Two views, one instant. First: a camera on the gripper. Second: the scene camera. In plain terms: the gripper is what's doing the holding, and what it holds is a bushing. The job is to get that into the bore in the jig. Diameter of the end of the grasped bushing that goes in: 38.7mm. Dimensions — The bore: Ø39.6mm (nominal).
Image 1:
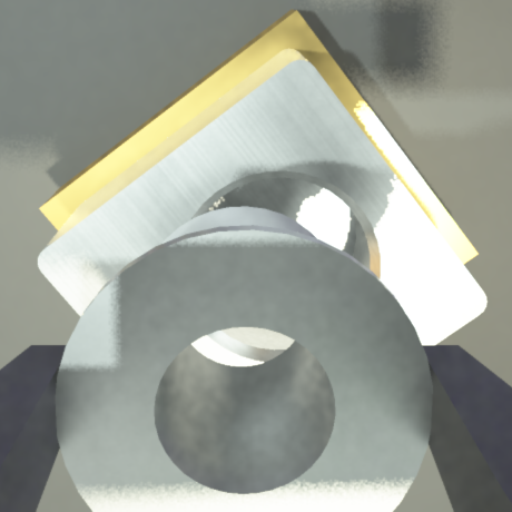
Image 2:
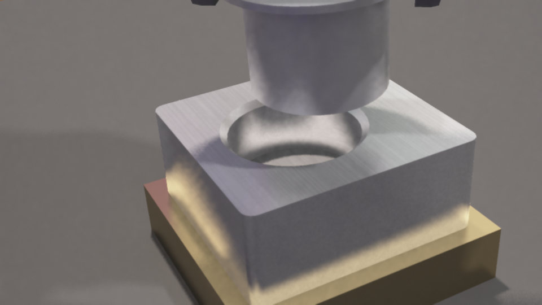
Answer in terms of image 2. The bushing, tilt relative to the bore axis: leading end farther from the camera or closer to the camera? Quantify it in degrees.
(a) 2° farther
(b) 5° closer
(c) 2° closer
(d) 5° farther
a
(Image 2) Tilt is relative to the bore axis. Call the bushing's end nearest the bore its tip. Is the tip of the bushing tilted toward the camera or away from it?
away
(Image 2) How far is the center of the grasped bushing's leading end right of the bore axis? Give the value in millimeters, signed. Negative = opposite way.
8
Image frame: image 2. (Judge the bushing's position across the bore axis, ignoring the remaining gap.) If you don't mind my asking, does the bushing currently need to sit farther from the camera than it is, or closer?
farther
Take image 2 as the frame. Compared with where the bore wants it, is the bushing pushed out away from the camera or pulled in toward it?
Pulled in
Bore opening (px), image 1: x=279, y=269
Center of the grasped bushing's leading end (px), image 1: x=241, y=305
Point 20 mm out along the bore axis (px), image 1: x=285, y=316
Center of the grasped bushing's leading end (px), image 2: x=319, y=80
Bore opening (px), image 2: x=293, y=126
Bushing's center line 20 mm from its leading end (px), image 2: x=316, y=13
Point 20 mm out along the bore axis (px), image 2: x=290, y=63
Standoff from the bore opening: 15 mm
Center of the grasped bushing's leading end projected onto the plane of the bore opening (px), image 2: x=321, y=126
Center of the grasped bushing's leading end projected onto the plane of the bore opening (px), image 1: x=242, y=271
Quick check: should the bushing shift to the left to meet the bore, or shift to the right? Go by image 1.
It should shift to the right.
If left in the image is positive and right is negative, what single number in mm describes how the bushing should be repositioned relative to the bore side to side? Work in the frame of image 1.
-8 mm
